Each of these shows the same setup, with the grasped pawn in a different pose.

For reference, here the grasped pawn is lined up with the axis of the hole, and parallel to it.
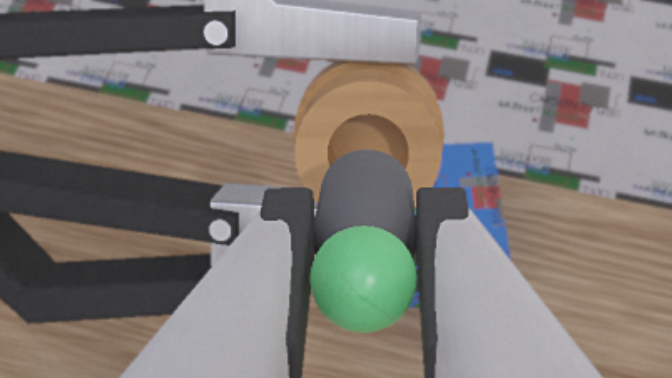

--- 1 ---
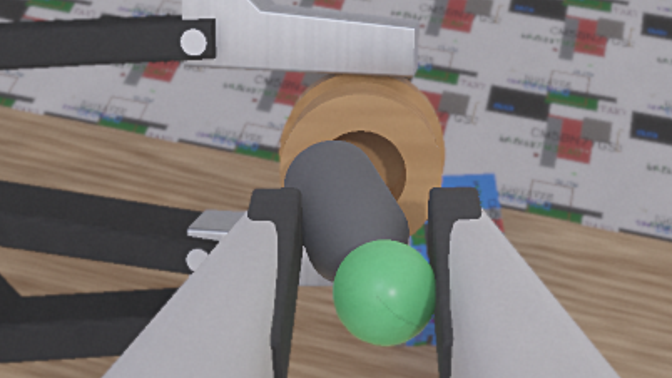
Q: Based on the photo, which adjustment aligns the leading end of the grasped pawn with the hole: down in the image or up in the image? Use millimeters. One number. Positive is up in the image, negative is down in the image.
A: -0.5

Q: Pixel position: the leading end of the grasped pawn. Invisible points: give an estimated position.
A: (329, 182)

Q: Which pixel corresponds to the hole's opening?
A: (360, 175)

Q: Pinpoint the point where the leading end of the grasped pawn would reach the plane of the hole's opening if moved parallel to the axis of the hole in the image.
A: (331, 172)
